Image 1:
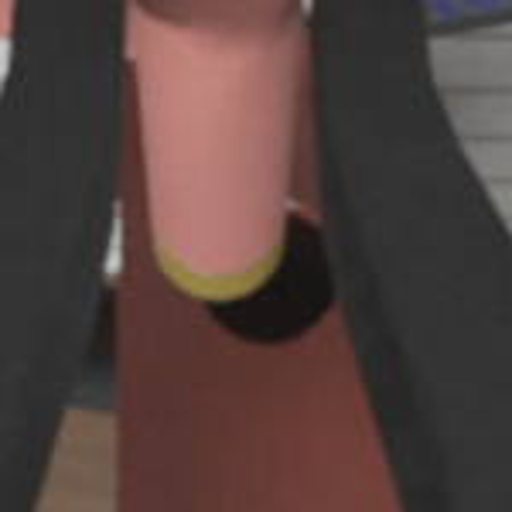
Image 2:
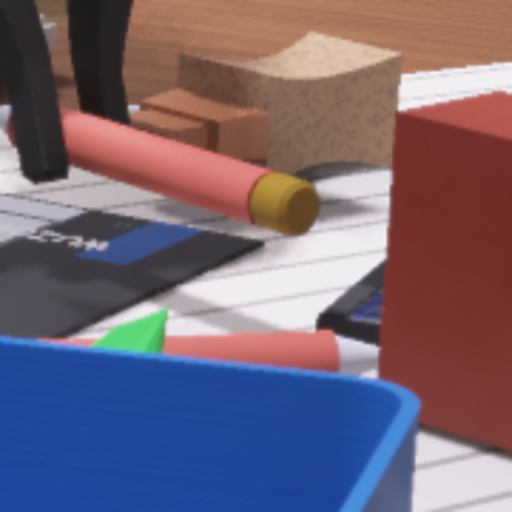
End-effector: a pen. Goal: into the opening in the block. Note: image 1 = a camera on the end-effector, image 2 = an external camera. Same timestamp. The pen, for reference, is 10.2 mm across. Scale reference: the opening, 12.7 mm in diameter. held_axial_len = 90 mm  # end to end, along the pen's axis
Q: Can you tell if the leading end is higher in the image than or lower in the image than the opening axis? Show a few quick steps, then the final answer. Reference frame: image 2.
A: Leading end at x=302, y=210, opening at x=433, y=265
Gap along the axis ≈ 29.0 mm
Pushed straight in, it lands at x=430, y=245
Its miss has a component of 18.6 px toward the top of the picture
Scale that way ≈ 5.86 px/mm
Offset = 18.6 / 5.86 = 3.2 mm
Answer: Higher
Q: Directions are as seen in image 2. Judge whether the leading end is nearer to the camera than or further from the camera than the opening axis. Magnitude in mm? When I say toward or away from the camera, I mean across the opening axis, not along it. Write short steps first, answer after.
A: Image 2: leading end at x=302, y=210, opening at x=433, y=265
Image 1: leading end at x=218, y=237, opening at x=268, y=272
Let g be the gap along the axis, d the offset away from image 2's camera, and s the offset downward in image 2
s ≈ -3.2 mm
In image 2 it looks 24.7 mm out along the axis: 0.8 g - 0.59 d = 24.7
In image 1 it looks -2.5 mm across the axis (right is positive): 1.0 d + 0.05 s = -2.5
Solving: g = 29.1 mm, d = -2.3 mm
Answer: 2.3 mm nearer
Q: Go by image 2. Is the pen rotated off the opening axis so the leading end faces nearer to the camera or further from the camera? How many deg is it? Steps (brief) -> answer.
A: Leading end at x=302, y=210
50 mm back along its center line: x=120, y=153
If it were straight, that would be at x=97, y=154
The difference has a component of 20.0 px further from the camera
At about 3.7 px/mm, that's 20.0 / 3.7 = 5.4 mm
Its tail end leans asin(5.4 / 50) = 6° that way, so its leading end points nearer to the camera
Answer: 6° nearer
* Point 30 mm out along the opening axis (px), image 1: x=232, y=185
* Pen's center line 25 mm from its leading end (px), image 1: x=218, y=146
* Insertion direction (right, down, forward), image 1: [0.11, 0.37, 0.92]
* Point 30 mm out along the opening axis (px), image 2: x=301, y=228
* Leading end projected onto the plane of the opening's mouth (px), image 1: x=254, y=314
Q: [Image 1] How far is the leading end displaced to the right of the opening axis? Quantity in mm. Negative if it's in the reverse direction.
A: -1.2
